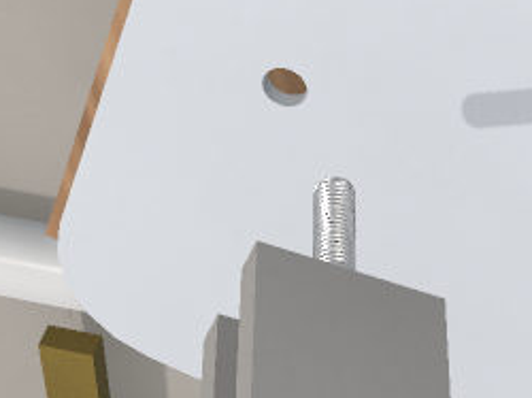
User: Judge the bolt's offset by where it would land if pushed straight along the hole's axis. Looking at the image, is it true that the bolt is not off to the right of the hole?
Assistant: No
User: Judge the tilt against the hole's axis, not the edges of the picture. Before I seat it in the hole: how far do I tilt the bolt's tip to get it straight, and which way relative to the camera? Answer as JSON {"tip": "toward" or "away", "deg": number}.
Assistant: {"tip": "toward", "deg": 5}
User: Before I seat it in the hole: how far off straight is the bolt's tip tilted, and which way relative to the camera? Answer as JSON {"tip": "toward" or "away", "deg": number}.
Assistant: {"tip": "away", "deg": 5}
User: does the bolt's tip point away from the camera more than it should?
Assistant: yes
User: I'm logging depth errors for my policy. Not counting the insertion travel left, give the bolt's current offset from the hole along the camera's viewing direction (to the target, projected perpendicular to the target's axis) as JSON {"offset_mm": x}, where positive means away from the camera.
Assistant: {"offset_mm": 1}
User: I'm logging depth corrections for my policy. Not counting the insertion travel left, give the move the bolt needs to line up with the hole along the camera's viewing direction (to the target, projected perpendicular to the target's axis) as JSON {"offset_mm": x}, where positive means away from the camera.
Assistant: {"offset_mm": -1}
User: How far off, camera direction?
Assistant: 1 mm too far from the camera.
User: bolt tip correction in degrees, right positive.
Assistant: 14
